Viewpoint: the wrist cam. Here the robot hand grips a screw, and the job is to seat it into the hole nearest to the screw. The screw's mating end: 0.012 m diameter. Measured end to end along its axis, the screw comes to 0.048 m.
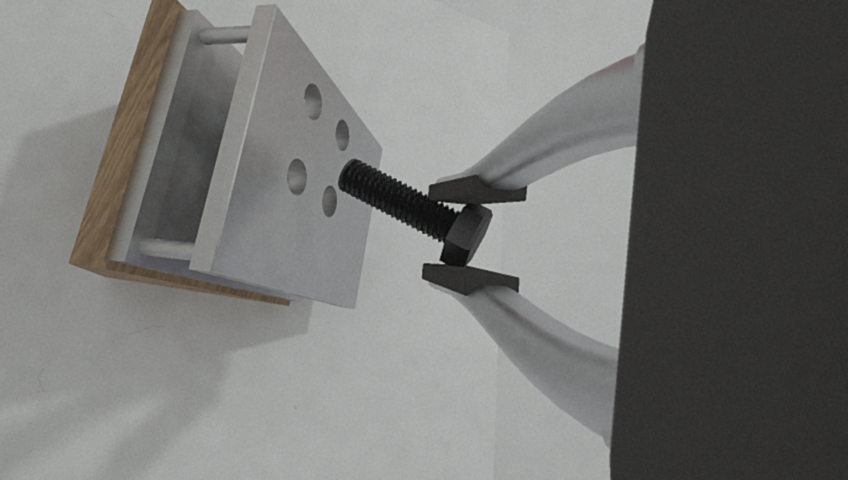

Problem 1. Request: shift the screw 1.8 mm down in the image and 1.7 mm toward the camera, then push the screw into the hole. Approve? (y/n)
No. Tilt the screw's tail end 23° up in the image, pivoting on its tip. Then make that move, and guide it straight in.
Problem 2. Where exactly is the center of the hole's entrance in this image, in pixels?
(297, 177)
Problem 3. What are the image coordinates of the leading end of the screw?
(347, 174)
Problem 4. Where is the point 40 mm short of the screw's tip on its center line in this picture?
(454, 229)
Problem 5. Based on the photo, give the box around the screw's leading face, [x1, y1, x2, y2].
[337, 157, 357, 189]
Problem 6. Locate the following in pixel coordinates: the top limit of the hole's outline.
(297, 158)
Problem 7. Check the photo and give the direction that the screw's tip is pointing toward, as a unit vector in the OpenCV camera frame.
[-0.86, -0.46, 0.21]
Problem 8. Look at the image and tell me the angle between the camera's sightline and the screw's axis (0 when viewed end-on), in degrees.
66°
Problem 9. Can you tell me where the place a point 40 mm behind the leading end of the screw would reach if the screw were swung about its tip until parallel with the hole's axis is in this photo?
(468, 179)
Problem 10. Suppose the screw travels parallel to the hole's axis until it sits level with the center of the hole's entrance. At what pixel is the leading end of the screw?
(300, 171)
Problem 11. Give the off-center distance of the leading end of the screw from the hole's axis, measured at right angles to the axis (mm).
2.5 mm
